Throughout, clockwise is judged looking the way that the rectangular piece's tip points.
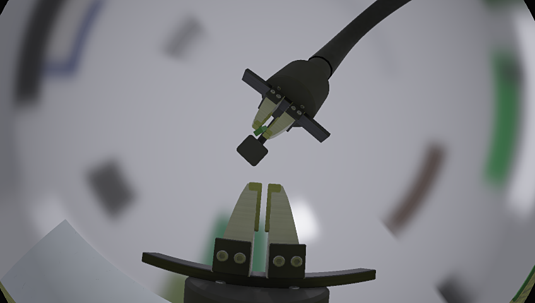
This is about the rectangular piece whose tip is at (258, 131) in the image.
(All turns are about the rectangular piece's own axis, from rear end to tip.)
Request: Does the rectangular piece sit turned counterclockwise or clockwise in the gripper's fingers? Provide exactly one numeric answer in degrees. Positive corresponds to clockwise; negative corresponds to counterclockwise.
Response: -18
